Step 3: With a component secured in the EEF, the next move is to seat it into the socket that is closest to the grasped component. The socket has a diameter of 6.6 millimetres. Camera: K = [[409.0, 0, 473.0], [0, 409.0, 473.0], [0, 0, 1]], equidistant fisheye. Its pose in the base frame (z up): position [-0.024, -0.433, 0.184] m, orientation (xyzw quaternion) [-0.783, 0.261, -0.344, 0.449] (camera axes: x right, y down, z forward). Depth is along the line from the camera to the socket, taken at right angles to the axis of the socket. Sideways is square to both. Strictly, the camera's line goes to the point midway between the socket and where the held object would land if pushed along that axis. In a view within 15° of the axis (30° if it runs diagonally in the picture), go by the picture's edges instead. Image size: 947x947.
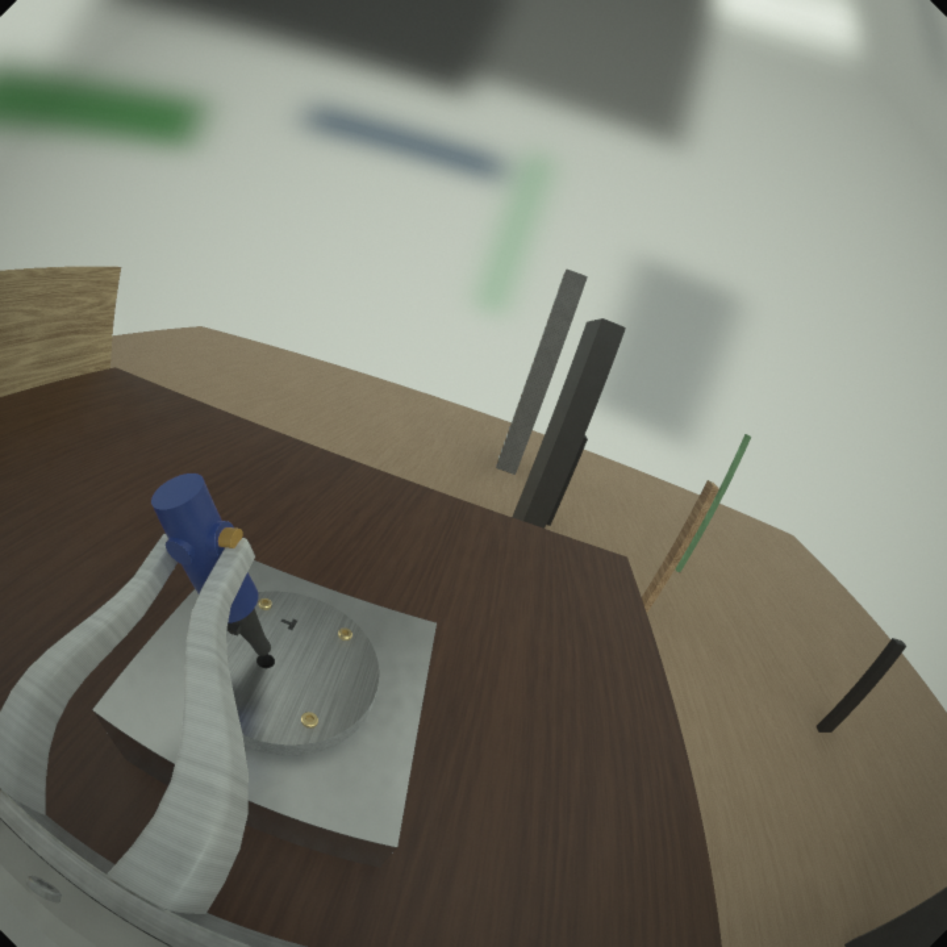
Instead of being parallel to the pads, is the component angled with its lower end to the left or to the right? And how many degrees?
0 deg

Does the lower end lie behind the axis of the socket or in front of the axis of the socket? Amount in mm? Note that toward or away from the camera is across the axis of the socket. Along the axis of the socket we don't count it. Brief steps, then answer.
Lower end at (263, 648), socket at (265, 660)
Gap along the axis ≈ 3.1 mm
Pushed straight in, it lands at (263, 654)
Its miss has a component of 6.7 px away from the viewer
Scale that way ≈ 2.25 px/mm
Offset = 6.7 / 2.25 = 3.0 mm
So: 3.0 mm behind

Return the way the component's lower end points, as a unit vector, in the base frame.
[0.35, -0.09, -0.93]

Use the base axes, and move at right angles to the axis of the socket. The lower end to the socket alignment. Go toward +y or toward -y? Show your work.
Move to the right ≈ 0.6 mm, along [0.90, -0.43, 0.00]
Move away from the viewer ≈ -3.0 mm, along [0.43, 0.90, 0.00]
y: 0.6 × -0.43 + -3.0 × 0.9 = -3.0 mm
So: -y

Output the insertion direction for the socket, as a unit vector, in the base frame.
[0.00, 0.00, -1.00]

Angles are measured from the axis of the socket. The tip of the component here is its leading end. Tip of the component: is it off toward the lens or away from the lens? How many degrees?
Away from the lens, 4°

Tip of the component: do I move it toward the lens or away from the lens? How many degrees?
Toward the lens, 4°

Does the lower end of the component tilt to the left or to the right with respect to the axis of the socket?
right

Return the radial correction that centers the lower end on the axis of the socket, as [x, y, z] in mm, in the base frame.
[-0.7, -3.0, 0.0]
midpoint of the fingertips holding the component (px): (209, 541)
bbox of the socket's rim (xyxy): [256, 653, 275, 668]
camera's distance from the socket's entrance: 15.0 cm
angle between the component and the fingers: 90 deg
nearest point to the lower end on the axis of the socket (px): (265, 655)
